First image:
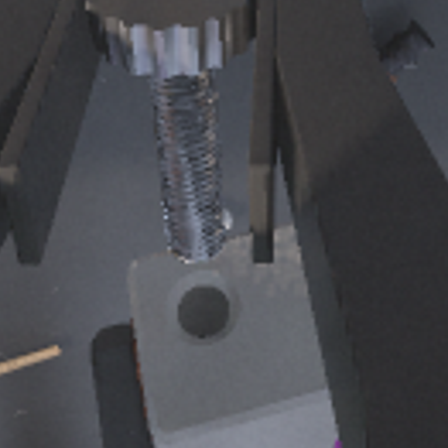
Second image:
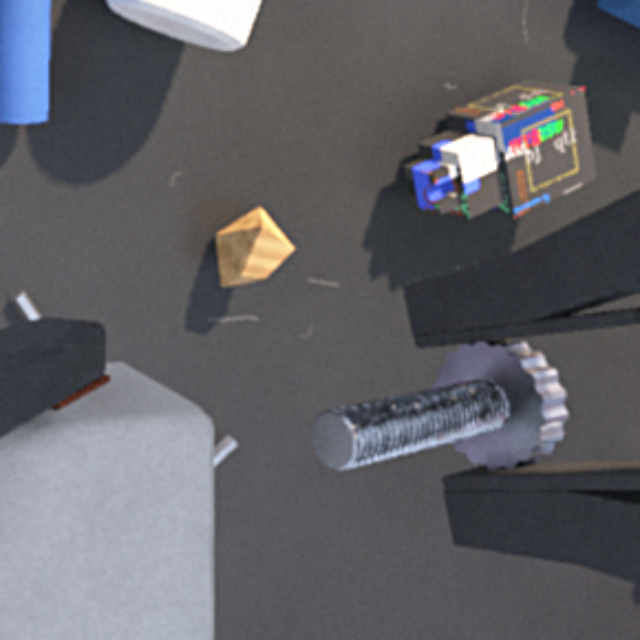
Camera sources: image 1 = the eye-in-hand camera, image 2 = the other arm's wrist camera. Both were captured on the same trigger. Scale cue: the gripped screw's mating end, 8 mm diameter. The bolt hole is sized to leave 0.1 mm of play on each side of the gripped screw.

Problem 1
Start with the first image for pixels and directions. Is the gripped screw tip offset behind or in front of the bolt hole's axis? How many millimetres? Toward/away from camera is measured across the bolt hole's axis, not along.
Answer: 0.0 mm
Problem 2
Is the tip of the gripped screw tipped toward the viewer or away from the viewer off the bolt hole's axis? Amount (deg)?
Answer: Toward, 18°
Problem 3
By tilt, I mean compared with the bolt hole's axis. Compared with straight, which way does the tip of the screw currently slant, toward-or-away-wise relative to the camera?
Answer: Toward the camera
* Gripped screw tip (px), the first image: (196, 240)
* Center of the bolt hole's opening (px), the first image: (203, 307)
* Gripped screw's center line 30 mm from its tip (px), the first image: (180, 66)
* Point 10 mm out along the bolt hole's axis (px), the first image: (201, 284)
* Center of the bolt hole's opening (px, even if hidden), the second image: (155, 461)
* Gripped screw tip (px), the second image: (332, 440)
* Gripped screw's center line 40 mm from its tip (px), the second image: (500, 401)
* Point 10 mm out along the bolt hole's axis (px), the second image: (226, 453)
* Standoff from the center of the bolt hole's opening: 26.0 mm
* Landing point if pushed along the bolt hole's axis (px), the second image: (155, 461)
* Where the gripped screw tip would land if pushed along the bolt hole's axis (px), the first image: (202, 307)
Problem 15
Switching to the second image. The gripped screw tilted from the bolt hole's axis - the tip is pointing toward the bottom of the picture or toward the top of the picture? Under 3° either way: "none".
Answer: Down
